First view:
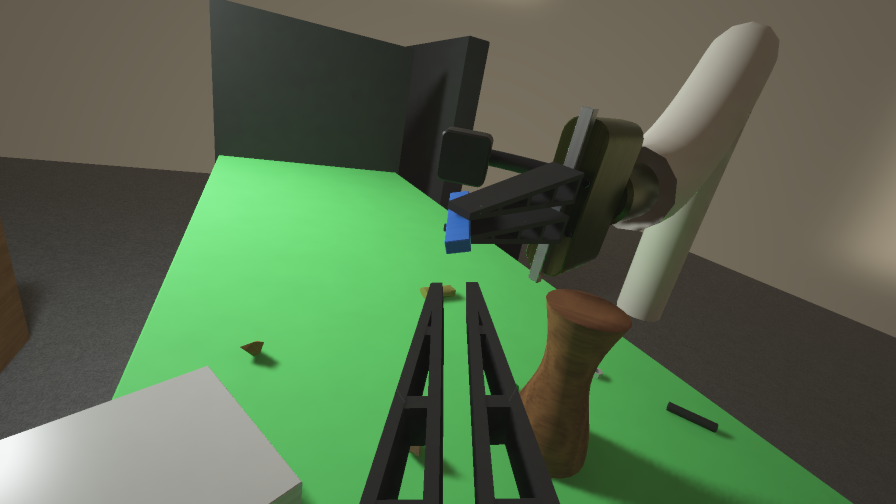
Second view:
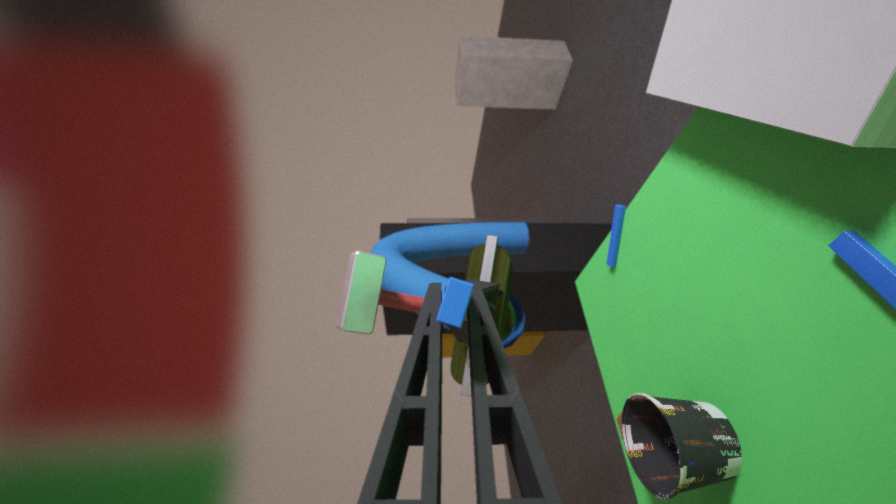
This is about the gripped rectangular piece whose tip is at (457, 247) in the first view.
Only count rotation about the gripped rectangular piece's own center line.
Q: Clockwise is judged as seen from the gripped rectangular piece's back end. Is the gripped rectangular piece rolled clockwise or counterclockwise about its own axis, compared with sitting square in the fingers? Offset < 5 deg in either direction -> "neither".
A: clockwise
